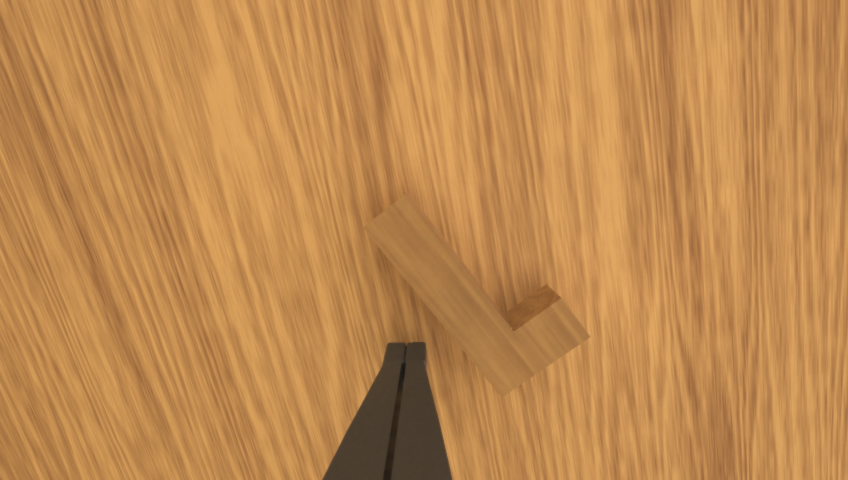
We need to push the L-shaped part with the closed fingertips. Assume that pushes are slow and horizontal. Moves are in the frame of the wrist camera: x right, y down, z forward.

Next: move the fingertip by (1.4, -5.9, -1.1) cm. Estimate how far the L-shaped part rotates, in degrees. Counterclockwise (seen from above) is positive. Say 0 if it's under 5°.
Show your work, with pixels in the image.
The push goes from (406, 355) to (439, 221).
In the image, it goes mostly up.
The center of mass is at (473, 299).
The push's line passes left of the center of mass.
Pushing up, left of the center of mass, turns it clockwise.
Answer: -31
